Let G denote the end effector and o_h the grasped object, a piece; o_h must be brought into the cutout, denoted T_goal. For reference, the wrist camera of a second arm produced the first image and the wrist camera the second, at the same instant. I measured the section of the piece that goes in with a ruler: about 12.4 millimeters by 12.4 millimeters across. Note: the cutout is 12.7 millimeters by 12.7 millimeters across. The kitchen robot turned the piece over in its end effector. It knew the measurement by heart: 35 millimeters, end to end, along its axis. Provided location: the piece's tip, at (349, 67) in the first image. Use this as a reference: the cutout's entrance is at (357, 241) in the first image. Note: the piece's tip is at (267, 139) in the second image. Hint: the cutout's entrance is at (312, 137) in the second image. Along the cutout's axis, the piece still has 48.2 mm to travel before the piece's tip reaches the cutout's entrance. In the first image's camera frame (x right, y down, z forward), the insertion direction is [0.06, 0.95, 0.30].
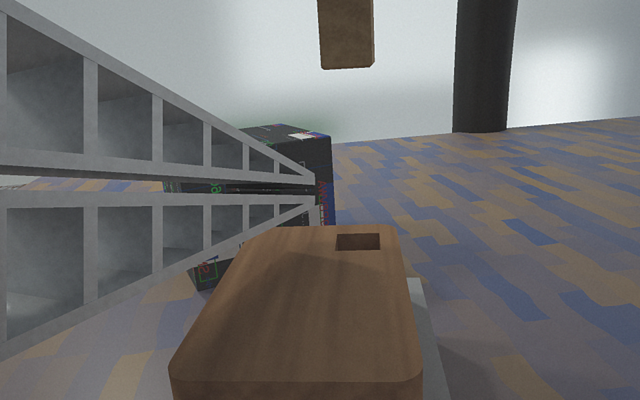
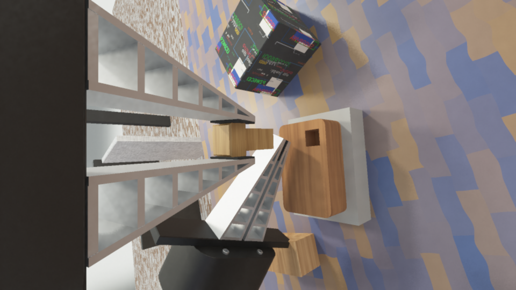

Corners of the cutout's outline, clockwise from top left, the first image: (337, 233), (379, 232), (381, 249), (334, 250)
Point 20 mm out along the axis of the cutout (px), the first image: (355, 173)
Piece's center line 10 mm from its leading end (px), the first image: (347, 25)
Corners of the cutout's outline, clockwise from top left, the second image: (304, 130), (318, 128), (320, 145), (306, 146)
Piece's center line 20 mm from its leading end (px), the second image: (242, 139)
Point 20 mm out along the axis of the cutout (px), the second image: (295, 137)
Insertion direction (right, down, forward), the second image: [0.74, 0.00, 0.67]
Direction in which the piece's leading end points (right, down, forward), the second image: [0.74, -0.04, 0.68]
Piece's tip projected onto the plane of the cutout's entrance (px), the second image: (311, 140)
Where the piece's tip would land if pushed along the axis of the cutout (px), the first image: (356, 243)

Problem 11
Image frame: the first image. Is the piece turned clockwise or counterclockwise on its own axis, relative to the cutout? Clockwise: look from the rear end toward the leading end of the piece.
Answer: Clockwise

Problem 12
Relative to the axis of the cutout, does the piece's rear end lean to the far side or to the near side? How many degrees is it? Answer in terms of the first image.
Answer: 2.0° to the near side

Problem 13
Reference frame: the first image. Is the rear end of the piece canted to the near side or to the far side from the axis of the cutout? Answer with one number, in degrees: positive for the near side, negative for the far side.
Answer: 2.0

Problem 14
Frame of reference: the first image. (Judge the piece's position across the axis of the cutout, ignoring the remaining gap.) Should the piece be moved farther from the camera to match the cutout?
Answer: Yes

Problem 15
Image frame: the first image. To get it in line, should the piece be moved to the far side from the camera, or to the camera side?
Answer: To the far side from the camera, 1.6 mm.
